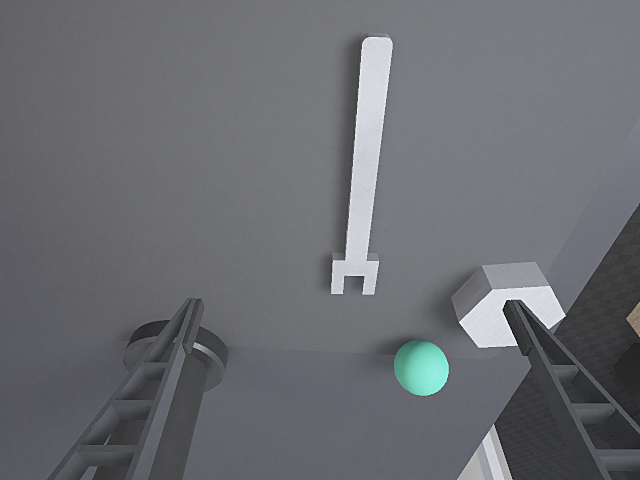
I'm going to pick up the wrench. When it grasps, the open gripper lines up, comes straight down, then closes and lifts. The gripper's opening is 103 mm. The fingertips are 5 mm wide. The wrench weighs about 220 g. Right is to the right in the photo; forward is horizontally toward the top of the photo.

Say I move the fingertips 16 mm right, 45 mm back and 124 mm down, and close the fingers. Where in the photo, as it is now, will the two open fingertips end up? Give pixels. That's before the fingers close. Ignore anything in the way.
(285, 207) and (443, 207)

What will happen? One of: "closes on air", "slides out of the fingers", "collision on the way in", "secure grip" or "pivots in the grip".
secure grip

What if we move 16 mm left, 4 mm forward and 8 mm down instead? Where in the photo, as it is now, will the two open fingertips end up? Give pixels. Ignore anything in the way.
(162, 276) and (454, 277)

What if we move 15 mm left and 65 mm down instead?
(205, 199) and (423, 199)

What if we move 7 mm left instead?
(183, 302) and (482, 304)

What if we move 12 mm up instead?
(194, 331) and (517, 333)
